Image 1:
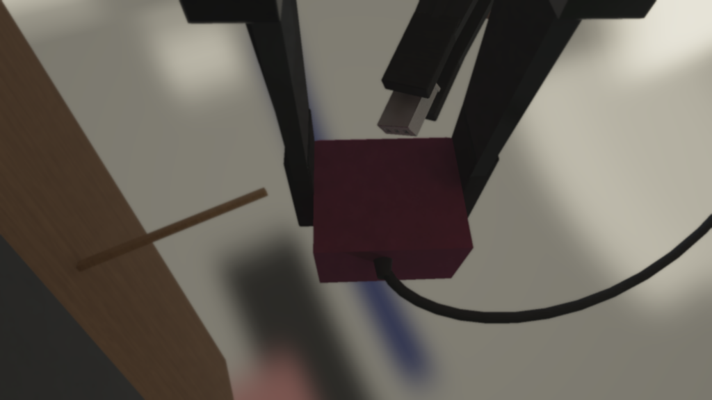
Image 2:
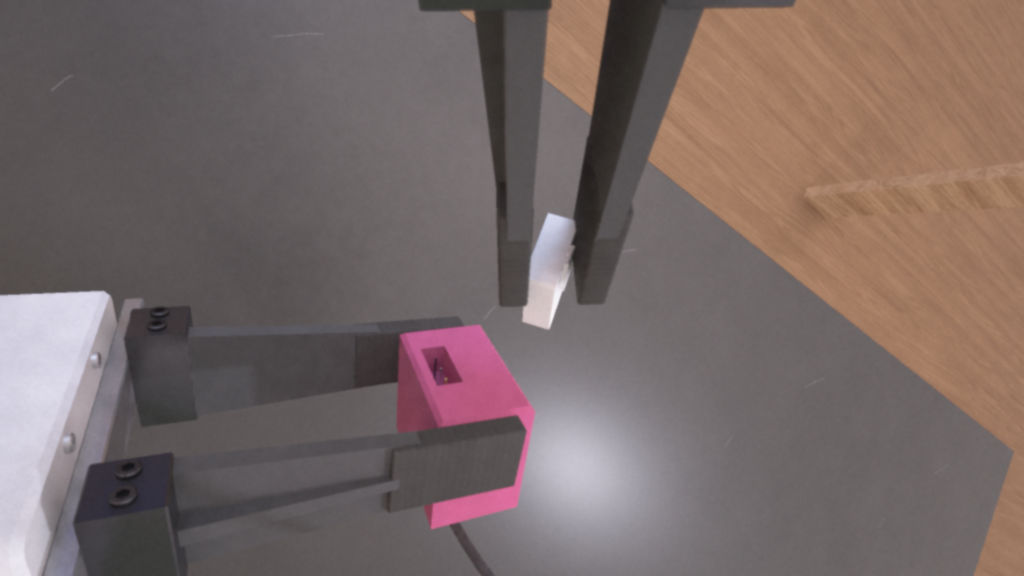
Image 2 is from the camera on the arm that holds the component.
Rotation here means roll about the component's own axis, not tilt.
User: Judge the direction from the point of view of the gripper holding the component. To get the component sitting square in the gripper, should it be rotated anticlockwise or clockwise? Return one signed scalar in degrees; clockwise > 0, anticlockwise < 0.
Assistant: -21

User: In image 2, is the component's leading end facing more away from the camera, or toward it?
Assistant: Away

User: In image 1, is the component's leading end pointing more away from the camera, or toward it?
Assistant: Toward
